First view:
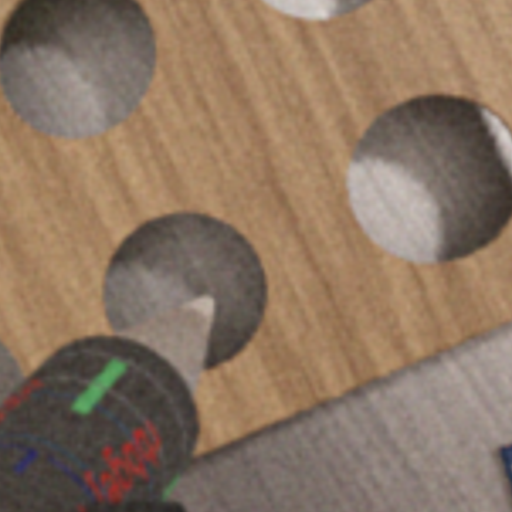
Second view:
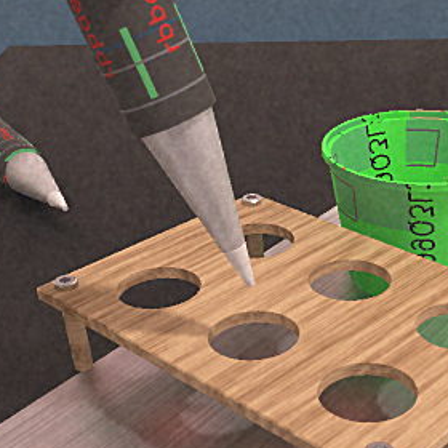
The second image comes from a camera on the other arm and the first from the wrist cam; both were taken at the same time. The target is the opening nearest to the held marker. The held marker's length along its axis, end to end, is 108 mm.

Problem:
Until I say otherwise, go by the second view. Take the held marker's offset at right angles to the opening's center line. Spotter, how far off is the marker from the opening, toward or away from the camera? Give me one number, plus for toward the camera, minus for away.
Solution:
+3.4 mm
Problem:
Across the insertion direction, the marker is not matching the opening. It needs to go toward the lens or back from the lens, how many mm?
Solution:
Back from the lens, 3.4 mm.
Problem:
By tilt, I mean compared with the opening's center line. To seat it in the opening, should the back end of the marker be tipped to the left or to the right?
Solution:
right
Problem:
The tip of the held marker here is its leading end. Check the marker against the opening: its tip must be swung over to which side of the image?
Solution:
Left
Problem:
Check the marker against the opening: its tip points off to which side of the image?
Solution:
Right
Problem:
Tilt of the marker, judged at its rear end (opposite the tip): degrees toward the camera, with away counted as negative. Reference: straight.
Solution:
-8°
